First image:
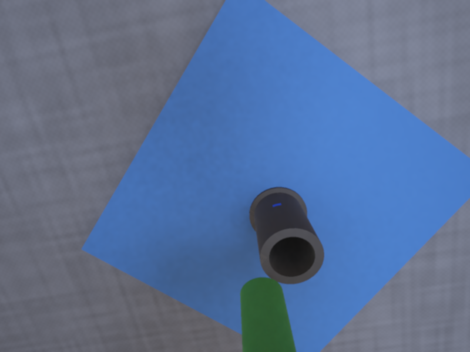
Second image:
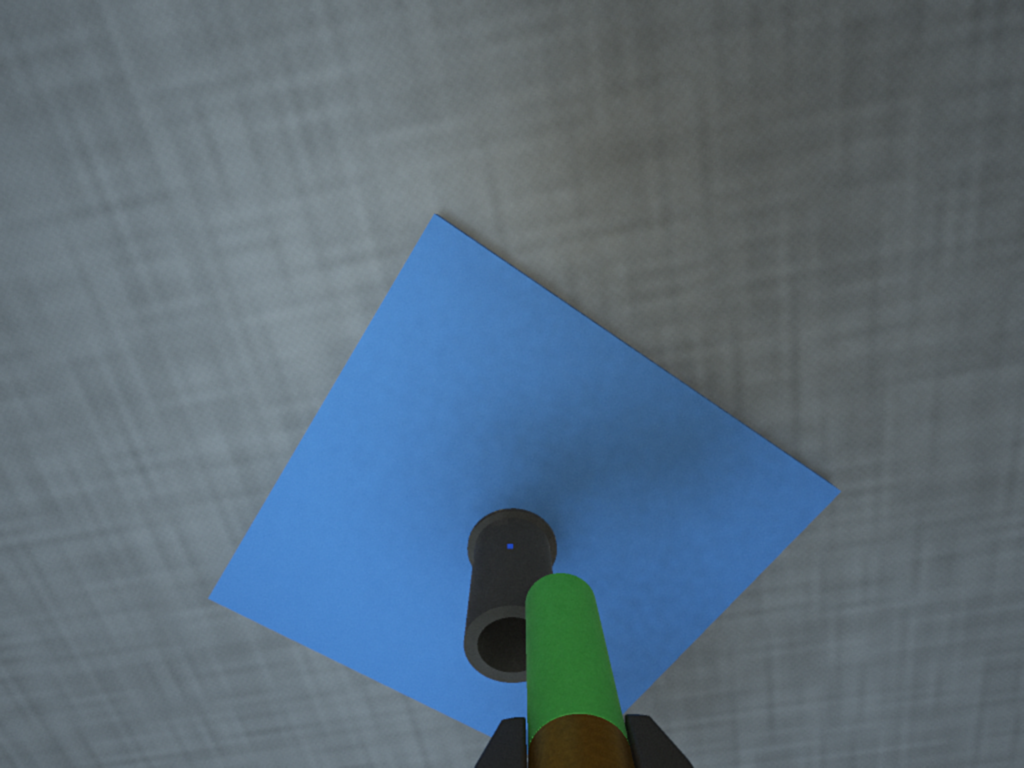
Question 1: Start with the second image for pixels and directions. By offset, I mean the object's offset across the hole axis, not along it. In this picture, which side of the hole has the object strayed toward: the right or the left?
It has strayed toward the right.
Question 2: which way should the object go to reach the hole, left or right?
left
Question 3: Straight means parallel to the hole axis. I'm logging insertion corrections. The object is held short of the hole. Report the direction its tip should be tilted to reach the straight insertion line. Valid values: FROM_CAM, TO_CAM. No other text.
TO_CAM
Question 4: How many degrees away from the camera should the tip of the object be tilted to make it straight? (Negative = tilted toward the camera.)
-6°
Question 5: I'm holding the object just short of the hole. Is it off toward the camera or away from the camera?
It's off toward the camera.
